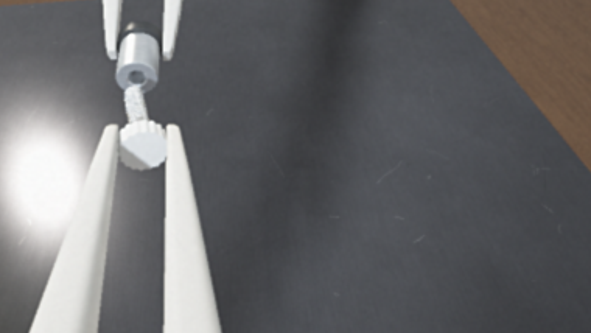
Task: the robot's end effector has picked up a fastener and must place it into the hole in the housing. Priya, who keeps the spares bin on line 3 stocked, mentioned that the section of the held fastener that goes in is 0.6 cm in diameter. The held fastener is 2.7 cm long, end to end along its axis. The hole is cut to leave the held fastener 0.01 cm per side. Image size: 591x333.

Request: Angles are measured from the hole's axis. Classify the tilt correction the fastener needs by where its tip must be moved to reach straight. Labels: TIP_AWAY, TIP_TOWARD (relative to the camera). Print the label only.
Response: TIP_TOWARD
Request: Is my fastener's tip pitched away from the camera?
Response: Yes.
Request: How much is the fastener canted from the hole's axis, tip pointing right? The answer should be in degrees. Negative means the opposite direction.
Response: -9
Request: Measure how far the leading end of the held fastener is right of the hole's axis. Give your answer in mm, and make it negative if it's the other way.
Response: -0.5
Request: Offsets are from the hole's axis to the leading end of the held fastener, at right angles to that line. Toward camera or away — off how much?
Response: 3.3 mm toward the camera.
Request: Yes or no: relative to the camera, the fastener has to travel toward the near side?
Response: No
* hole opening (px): [136, 78]
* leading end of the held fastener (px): [133, 93]
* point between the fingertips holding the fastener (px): [143, 134]
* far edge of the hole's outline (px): [136, 85]
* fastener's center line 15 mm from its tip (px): [138, 123]
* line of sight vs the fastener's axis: 36°
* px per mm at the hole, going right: 2.9
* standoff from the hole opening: 11.6 mm
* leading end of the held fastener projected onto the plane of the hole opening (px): [136, 71]
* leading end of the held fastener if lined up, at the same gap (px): [134, 101]
